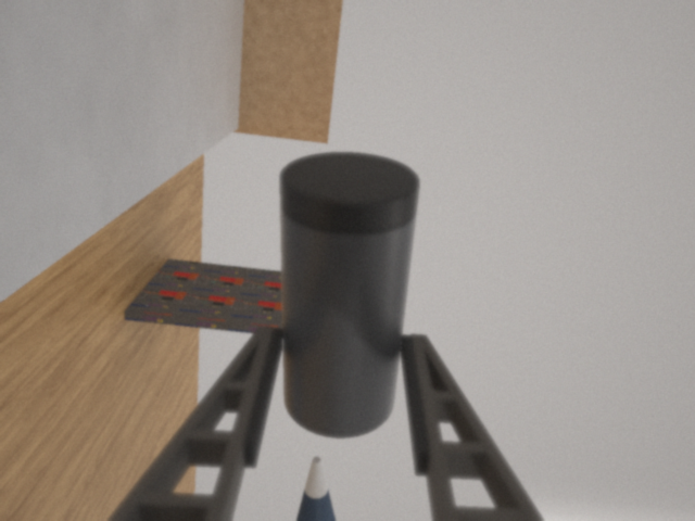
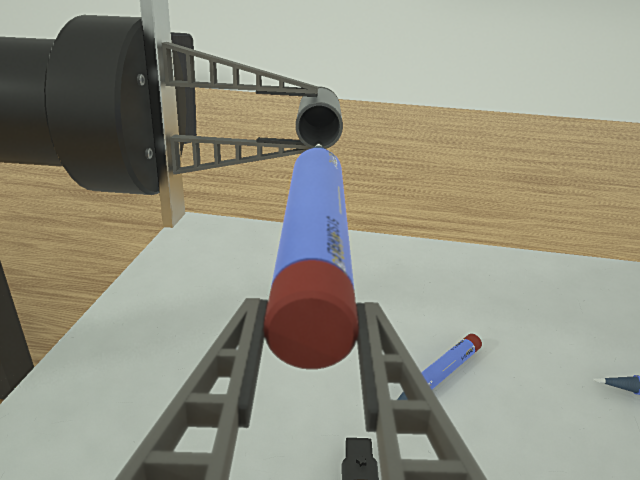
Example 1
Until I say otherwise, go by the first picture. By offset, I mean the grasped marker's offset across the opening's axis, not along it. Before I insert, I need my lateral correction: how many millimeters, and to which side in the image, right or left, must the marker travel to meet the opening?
4.2 mm, right
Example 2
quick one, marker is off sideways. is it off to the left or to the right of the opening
to the left
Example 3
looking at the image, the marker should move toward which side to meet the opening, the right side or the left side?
the right side
